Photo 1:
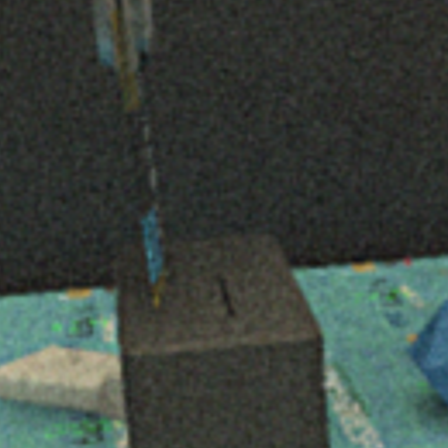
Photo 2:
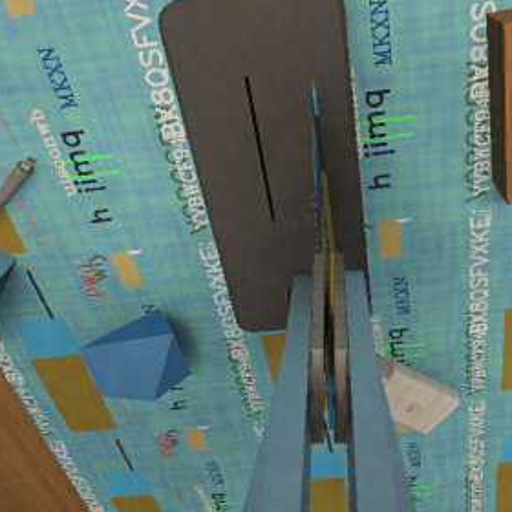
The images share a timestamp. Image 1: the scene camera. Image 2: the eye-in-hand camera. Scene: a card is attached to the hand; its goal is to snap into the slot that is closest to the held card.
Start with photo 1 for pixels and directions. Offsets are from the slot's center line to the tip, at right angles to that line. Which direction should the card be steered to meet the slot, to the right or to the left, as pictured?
It should be steered to the right.
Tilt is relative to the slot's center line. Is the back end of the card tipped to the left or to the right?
left
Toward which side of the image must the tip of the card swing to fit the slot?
Left
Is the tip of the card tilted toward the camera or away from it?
toward
